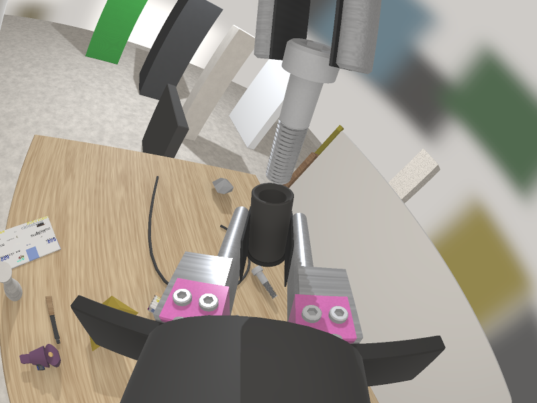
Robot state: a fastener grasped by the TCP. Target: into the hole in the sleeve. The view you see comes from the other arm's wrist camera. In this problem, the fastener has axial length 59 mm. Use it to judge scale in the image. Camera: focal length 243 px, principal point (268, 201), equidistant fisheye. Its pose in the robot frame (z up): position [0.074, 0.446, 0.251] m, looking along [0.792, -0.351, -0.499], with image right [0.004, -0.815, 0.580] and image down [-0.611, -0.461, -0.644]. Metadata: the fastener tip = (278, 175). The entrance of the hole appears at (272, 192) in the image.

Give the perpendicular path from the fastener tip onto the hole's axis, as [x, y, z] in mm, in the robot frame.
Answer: [-3.1, 1.7, -0.7]

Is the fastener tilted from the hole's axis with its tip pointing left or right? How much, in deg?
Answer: Left, 7.2 degrees

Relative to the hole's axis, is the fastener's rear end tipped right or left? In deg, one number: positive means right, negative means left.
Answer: +7.2

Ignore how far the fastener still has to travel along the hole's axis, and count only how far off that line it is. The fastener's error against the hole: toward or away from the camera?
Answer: Away

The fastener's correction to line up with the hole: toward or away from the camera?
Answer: Toward

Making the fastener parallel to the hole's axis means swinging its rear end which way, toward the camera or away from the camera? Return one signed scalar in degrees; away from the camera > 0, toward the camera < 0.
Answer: +15.8

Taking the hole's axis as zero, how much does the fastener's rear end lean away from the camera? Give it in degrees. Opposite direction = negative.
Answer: -15.8

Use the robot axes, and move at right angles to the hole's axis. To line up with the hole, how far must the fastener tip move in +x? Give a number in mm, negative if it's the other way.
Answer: -3.1

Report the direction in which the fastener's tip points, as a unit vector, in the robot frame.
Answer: [0.20, -0.41, -0.89]

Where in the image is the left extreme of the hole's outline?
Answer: (258, 191)

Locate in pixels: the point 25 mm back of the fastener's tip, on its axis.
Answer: (291, 129)

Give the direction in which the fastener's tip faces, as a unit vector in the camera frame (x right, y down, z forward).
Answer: [-0.18, 0.64, 0.75]

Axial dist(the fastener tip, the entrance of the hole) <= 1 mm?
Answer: No

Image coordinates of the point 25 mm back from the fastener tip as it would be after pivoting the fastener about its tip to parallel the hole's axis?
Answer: (284, 121)

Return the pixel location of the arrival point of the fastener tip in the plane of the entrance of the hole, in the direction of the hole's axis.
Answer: (276, 189)
